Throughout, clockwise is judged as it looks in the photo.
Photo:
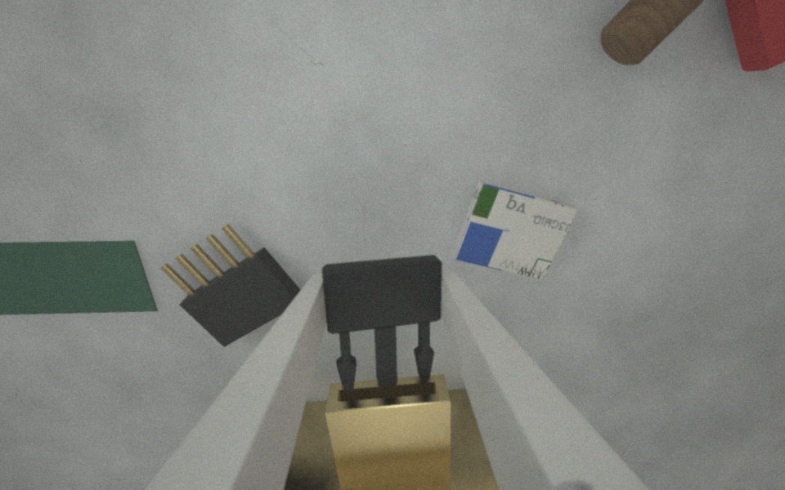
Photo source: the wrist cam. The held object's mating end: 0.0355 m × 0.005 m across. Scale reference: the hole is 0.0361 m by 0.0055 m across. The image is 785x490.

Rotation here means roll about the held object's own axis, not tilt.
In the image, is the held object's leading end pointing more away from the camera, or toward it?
Away
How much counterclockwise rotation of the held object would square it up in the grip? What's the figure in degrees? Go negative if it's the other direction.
-8
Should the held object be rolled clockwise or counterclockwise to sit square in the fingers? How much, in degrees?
Clockwise, 8°
